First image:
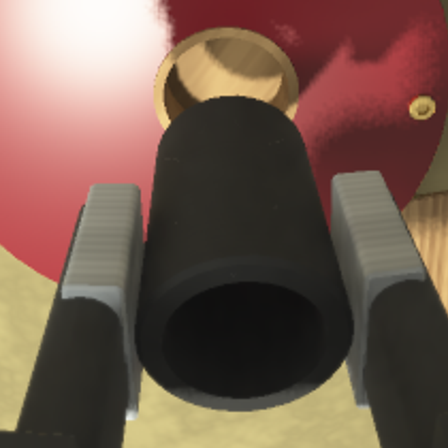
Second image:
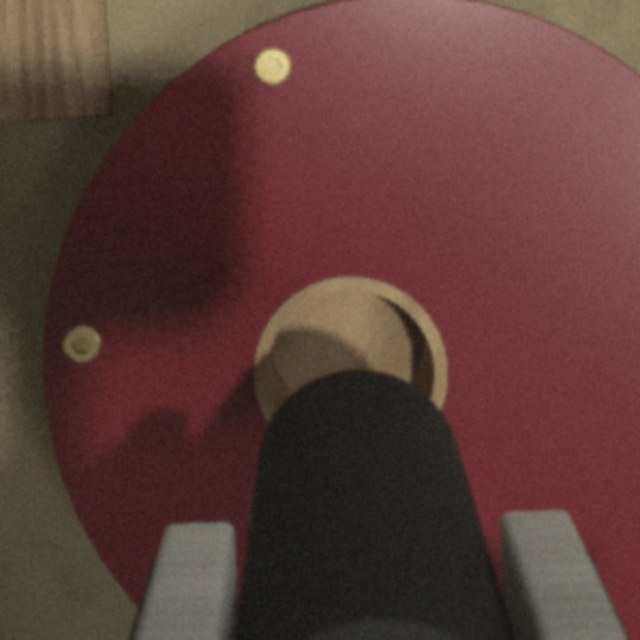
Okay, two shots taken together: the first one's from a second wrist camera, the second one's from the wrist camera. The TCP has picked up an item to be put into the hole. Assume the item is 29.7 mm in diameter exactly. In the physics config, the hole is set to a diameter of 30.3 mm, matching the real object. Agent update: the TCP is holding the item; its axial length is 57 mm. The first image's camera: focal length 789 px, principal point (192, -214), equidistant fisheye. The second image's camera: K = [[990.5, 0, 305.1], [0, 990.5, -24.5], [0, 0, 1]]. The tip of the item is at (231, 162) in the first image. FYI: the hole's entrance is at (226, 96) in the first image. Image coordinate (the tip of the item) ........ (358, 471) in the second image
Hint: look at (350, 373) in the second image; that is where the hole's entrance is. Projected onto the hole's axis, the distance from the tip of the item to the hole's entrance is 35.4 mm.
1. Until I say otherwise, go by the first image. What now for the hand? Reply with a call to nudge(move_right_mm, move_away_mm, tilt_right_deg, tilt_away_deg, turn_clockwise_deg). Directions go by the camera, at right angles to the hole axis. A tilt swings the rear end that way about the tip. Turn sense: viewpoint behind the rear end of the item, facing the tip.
nudge(0.0, -0.1, 0, 0, 0)
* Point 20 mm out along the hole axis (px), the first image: (229, 130)
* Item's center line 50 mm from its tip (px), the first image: (242, 315)
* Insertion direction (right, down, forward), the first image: [0.01, 0.00, 1.00]
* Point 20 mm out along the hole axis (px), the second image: (354, 423)
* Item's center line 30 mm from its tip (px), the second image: (369, 602)
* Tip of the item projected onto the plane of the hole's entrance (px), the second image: (350, 373)
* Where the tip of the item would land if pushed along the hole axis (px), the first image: (226, 96)
